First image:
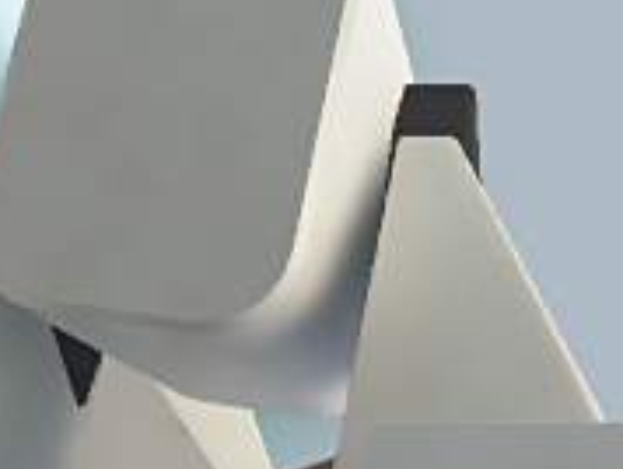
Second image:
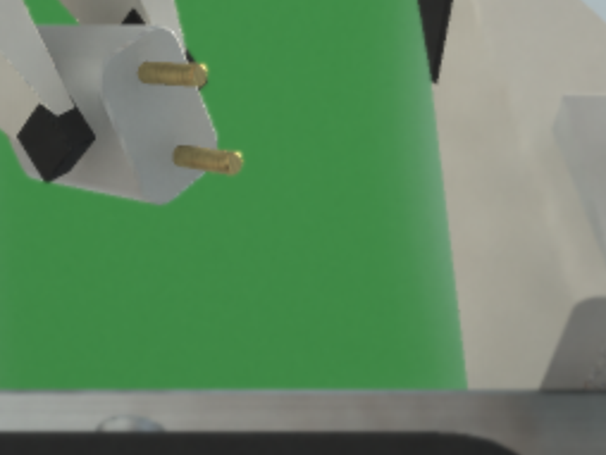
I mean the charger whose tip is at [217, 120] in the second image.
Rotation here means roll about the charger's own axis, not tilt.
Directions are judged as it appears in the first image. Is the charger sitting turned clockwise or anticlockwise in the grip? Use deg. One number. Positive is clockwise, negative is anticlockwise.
+9
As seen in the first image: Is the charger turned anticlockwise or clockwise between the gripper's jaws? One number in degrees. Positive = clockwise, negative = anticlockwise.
+9
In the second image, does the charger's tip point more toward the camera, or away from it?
Toward
